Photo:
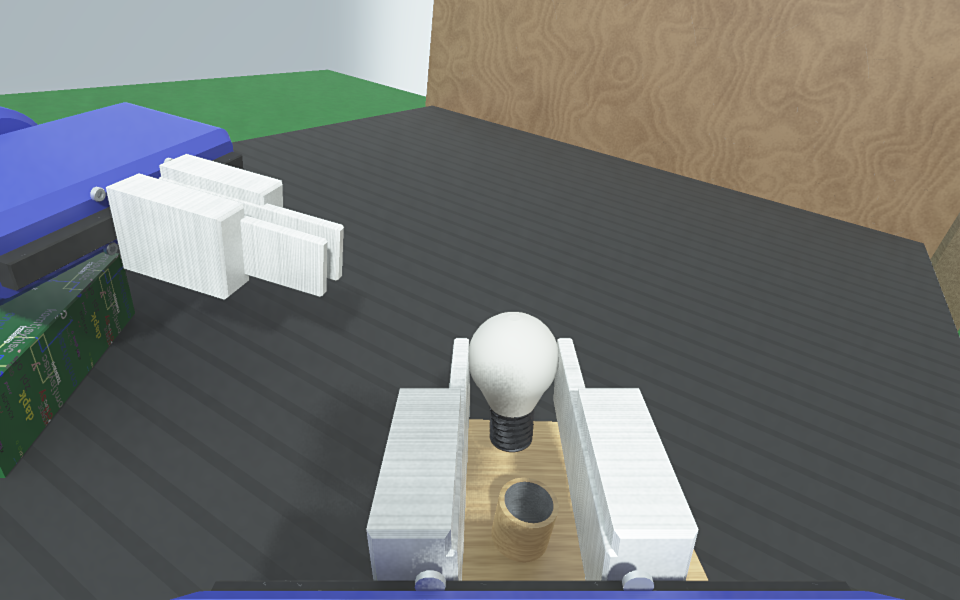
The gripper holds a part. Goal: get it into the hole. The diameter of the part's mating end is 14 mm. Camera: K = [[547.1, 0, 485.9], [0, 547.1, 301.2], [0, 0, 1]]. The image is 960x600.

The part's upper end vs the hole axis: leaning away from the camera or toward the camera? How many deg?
Away, 2°

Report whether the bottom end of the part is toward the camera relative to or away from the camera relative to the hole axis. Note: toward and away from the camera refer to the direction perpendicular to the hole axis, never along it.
Away

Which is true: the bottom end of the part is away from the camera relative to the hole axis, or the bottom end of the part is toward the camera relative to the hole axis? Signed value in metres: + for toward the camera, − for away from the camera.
-0.0134

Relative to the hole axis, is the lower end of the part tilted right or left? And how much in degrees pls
Right, 9°
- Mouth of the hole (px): (528, 501)
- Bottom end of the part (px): (511, 438)
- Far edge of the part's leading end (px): (515, 425)
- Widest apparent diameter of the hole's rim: 51 px
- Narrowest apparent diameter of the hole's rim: 39 px
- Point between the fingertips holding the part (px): (512, 369)
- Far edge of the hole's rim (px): (532, 482)
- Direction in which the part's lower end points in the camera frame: [0.00, 0.89, 0.45]

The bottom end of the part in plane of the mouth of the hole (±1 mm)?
No
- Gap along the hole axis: 0.0101 m
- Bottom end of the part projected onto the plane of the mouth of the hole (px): (506, 460)
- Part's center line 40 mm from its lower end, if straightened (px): (534, 335)
